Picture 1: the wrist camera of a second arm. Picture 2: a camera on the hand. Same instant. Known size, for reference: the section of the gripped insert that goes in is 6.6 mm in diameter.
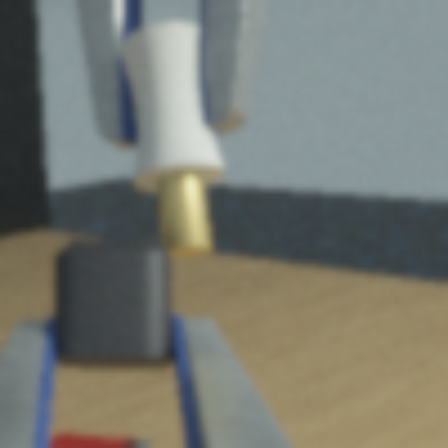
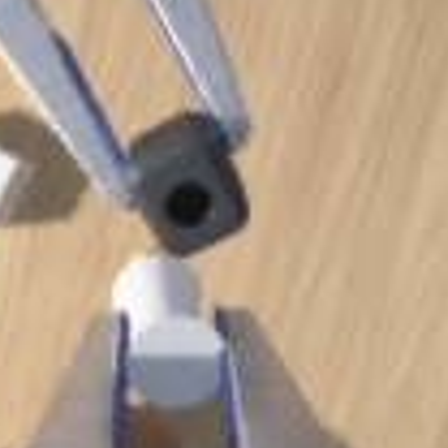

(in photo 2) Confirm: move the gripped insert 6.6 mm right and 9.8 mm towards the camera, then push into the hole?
Not yet. Tilt the gripped insert's rear end 6° left, pivoting on its tip. Then make that move, and slide it straight in.
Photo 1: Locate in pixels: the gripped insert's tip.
(187, 252)
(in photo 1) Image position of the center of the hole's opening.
(115, 250)
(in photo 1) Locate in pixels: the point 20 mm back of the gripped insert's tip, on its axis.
(172, 123)
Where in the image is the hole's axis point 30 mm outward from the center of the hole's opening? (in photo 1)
(115, 50)
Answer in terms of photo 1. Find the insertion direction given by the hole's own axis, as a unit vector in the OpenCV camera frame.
[-0.02, 0.98, -0.18]
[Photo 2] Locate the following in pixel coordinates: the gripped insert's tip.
(150, 266)
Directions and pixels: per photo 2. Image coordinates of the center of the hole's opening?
(189, 205)
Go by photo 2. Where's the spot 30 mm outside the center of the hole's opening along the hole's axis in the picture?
(196, 284)
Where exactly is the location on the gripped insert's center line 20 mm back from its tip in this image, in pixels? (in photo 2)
(164, 319)
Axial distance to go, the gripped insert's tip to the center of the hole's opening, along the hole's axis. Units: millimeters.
0.8 mm
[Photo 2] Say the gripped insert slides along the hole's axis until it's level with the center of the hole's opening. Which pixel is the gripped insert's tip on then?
(150, 264)
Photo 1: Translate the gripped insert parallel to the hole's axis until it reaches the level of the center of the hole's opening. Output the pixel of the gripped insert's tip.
(187, 258)
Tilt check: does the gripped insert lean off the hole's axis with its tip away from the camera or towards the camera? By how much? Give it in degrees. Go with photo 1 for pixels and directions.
2° towards
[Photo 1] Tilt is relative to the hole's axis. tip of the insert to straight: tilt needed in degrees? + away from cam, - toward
+2°
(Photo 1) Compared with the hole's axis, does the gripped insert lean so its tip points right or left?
Right
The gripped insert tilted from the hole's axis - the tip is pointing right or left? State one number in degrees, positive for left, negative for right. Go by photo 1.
-6
